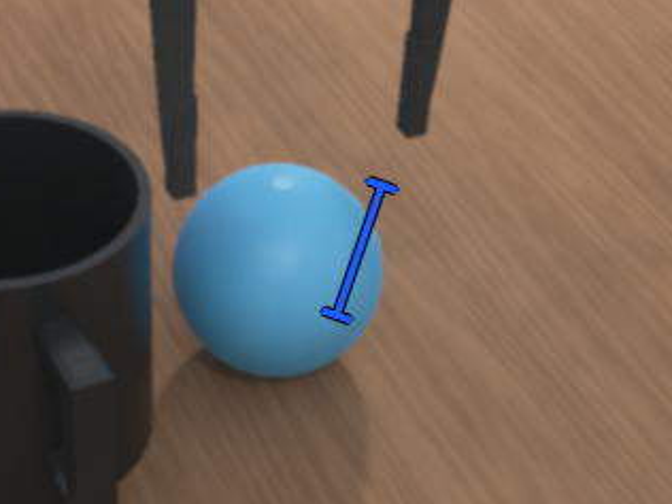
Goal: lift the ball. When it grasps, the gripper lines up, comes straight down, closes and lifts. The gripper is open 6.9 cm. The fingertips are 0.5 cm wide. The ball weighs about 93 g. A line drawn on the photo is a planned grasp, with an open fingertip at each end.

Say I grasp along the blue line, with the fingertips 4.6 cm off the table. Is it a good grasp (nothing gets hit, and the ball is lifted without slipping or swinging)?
No
